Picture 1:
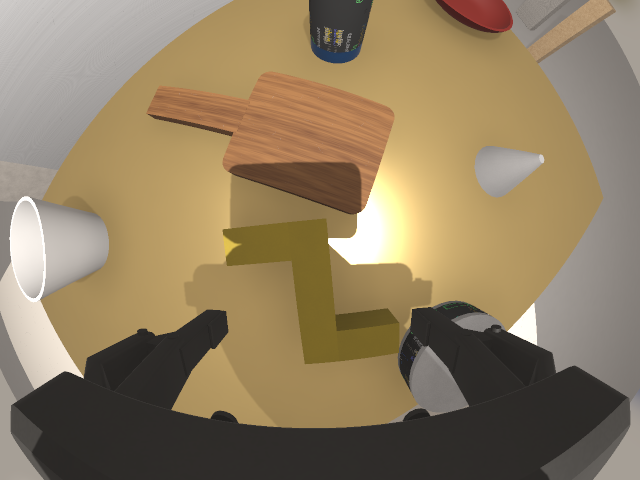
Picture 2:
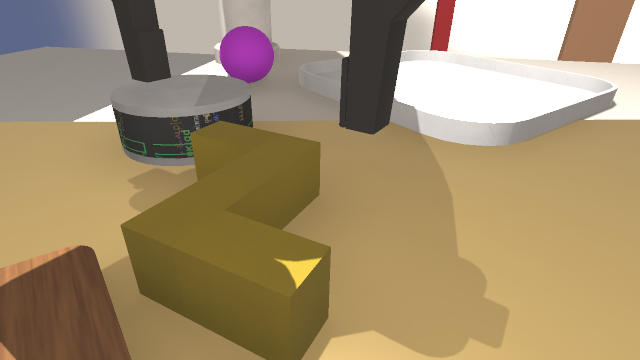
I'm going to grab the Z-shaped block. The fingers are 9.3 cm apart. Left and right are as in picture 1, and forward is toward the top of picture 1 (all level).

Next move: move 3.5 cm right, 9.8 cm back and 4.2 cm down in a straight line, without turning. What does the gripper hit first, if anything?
The can
